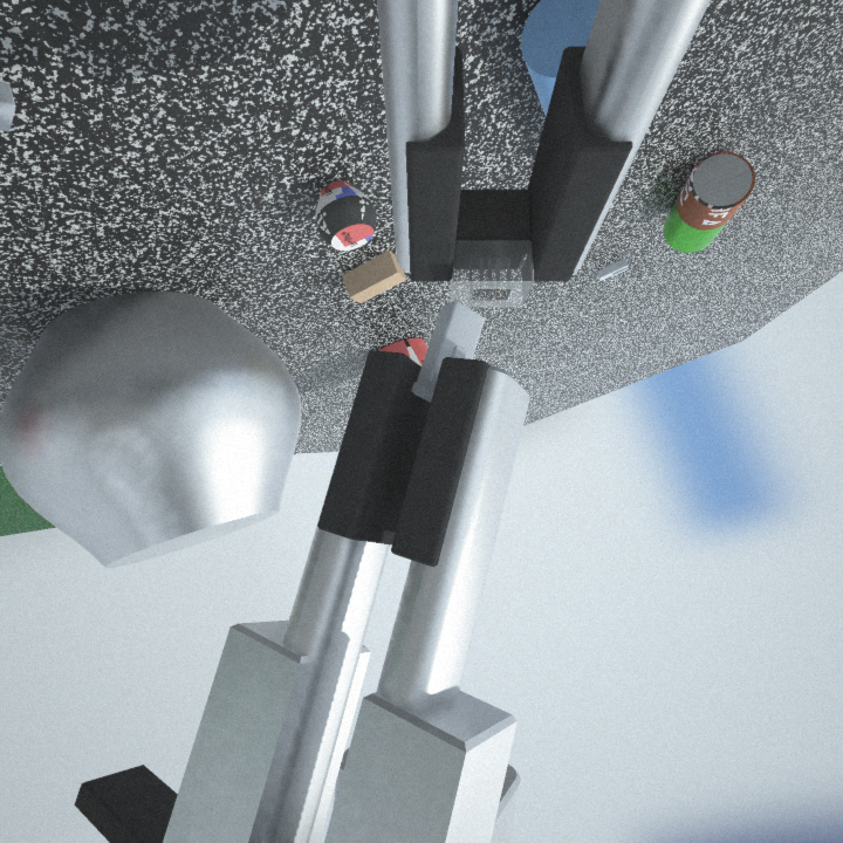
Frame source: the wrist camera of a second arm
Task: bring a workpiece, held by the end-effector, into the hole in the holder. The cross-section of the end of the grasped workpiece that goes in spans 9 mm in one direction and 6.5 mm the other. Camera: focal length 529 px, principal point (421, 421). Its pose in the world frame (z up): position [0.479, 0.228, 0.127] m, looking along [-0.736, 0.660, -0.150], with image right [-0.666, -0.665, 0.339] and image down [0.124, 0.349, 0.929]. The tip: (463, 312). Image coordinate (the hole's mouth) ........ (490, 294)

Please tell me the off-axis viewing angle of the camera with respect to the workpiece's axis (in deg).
64°
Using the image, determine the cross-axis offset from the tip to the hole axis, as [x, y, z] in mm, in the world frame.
[-8.1, -1.3, 2.4]
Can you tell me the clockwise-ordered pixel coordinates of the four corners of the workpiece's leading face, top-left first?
(440, 306), (456, 299), (486, 317), (469, 323)
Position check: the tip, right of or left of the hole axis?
Left
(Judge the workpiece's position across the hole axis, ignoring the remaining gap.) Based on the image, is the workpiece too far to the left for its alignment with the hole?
Yes
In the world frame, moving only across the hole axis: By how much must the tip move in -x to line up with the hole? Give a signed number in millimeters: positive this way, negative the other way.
8.1
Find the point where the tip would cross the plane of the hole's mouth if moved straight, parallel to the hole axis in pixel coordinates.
(463, 286)
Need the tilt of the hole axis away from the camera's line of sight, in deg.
67°
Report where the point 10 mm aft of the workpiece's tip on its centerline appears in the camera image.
(451, 349)
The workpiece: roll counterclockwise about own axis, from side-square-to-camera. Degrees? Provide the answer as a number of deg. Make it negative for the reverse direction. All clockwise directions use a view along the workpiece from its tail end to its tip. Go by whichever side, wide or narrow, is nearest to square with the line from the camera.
-29
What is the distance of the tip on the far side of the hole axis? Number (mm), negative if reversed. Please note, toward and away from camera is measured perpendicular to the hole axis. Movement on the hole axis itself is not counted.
-5.6
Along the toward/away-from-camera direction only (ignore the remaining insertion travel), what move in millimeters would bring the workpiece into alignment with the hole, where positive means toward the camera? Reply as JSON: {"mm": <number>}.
{"mm": -5.6}
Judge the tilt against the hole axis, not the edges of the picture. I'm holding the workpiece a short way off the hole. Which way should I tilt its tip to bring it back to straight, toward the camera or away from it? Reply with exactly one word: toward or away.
toward
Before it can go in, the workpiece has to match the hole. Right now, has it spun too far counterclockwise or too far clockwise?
clockwise
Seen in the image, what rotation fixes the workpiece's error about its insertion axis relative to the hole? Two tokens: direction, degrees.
anticlockwise 32
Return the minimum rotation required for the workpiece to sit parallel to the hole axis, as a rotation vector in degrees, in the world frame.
[9, -16, 2]
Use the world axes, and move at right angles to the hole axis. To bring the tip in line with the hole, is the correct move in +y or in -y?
-y
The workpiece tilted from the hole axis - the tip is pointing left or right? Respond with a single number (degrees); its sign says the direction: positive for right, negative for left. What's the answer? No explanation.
17
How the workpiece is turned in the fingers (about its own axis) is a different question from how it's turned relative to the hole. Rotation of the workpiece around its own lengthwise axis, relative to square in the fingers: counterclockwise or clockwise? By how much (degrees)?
Counterclockwise, 29°
